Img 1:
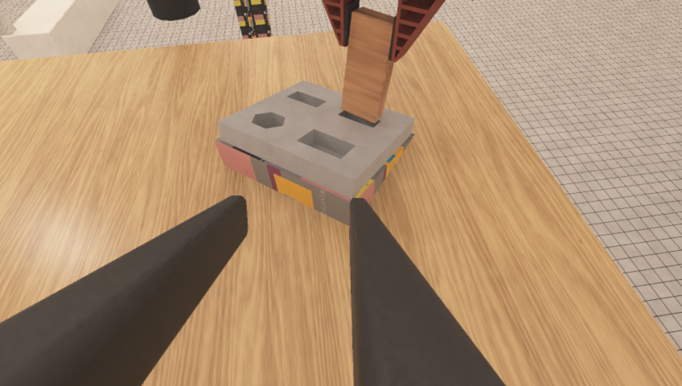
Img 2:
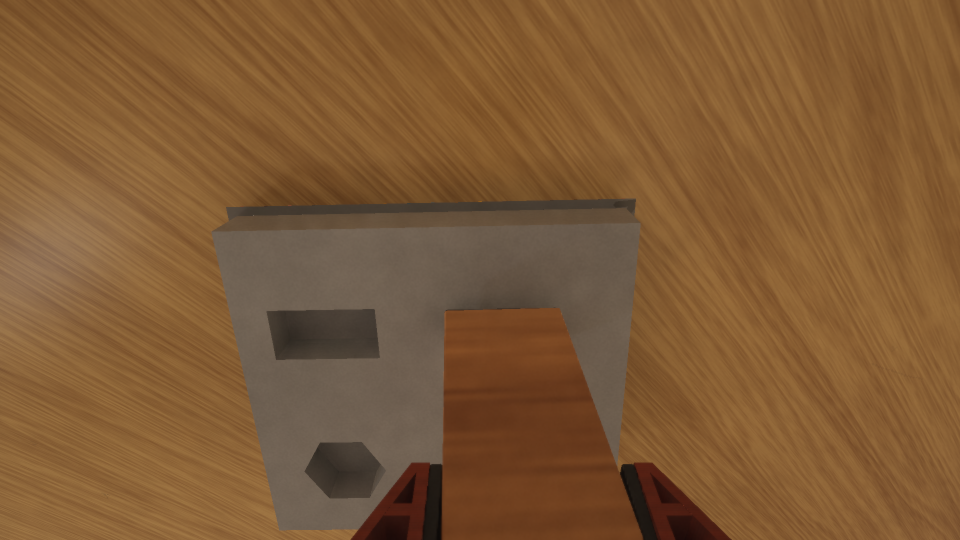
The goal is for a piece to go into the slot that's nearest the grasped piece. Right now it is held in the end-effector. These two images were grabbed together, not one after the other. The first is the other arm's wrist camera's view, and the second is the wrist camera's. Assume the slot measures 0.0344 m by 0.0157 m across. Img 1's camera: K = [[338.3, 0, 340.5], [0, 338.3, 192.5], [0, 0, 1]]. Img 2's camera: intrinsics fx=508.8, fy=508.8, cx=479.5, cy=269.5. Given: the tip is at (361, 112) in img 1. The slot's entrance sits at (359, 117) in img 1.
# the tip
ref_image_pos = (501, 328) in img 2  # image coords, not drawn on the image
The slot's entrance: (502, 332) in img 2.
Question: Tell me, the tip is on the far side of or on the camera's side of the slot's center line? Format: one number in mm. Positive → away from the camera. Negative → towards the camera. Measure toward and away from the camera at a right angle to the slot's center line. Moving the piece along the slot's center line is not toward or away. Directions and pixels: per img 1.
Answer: 2.8
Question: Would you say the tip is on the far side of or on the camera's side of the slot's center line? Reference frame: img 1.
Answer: Far side
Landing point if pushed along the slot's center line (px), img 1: (360, 116)
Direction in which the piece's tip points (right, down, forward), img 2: [-0.05, -0.46, 0.88]
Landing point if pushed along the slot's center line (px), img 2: (501, 323)
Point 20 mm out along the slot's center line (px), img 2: (504, 368)
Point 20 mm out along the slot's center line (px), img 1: (362, 95)
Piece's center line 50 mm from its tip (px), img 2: (524, 465)
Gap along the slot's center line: 3.5 mm
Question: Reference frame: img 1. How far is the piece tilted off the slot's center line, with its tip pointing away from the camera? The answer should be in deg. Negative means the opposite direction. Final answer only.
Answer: 7.0
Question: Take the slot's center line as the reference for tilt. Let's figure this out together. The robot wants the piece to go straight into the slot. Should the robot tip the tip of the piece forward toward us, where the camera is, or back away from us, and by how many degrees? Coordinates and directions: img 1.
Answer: Forward toward us, 7.0 degrees.
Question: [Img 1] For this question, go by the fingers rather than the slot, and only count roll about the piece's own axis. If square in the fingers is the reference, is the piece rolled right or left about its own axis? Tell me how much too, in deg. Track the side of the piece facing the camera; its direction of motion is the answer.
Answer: Left, 0.2 degrees
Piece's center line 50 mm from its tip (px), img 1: (371, 55)
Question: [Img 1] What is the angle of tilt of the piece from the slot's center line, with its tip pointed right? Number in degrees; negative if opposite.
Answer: -0.6
